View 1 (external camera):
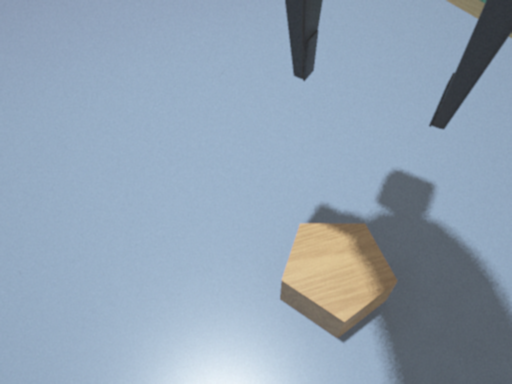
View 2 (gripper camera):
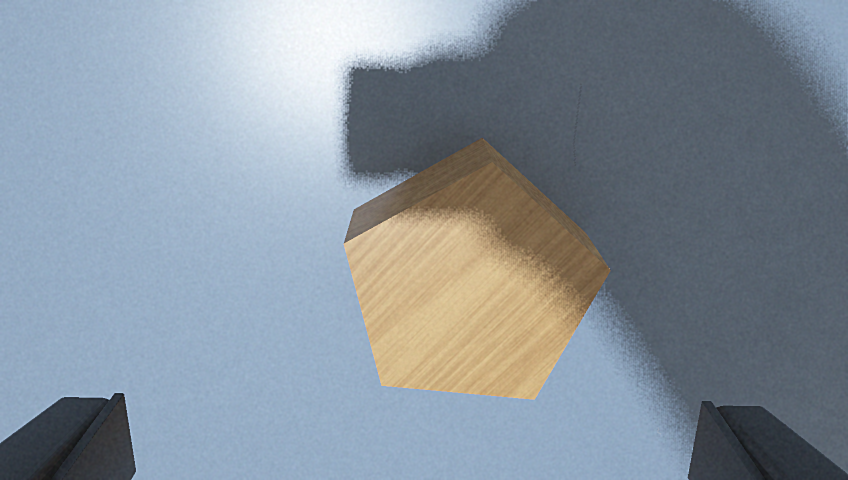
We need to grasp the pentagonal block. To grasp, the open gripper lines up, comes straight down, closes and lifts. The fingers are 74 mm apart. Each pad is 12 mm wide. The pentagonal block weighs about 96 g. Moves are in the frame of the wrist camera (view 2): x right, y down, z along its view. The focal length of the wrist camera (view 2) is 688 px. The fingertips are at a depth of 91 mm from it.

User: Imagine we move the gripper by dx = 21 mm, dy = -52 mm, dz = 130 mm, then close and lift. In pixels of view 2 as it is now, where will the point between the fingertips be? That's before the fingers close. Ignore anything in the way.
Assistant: [486, 159]

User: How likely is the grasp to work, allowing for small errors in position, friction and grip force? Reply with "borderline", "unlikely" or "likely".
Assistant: unlikely

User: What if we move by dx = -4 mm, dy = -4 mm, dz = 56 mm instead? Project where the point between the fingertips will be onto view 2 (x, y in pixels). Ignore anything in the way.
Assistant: [396, 341]

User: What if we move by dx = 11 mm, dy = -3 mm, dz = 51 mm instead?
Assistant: [470, 350]
